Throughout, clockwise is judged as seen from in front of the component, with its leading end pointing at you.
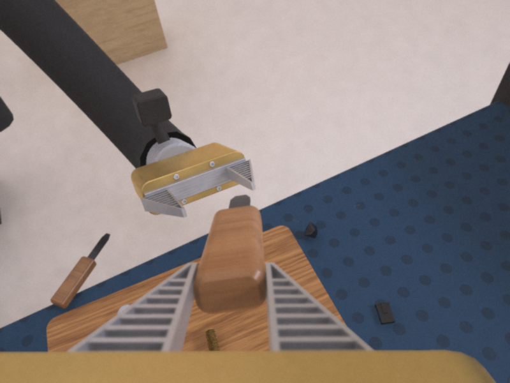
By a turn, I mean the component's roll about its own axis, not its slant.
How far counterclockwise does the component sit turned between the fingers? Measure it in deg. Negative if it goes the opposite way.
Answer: -9
